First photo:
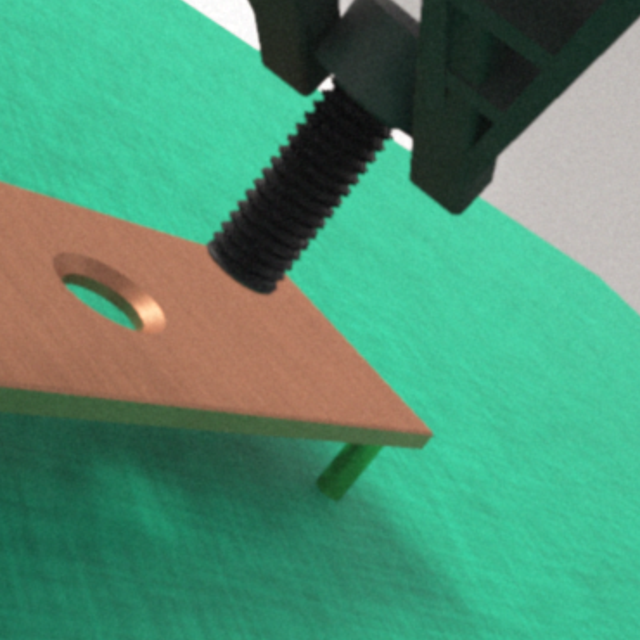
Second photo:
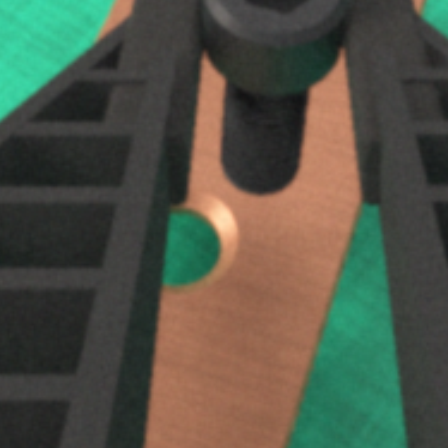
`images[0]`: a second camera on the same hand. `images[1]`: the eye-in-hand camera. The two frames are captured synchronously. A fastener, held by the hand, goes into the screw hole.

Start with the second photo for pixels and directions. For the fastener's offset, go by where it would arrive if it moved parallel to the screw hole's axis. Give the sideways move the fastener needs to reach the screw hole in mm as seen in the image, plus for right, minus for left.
-10 mm

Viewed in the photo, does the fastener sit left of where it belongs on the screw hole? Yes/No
No

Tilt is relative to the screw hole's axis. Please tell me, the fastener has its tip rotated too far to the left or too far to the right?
Too far to the left.

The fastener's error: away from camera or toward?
Away from the camera.

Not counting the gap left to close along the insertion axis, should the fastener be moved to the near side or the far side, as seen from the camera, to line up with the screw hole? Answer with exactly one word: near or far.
near

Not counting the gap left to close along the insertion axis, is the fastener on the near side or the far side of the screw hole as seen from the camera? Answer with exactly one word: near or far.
far
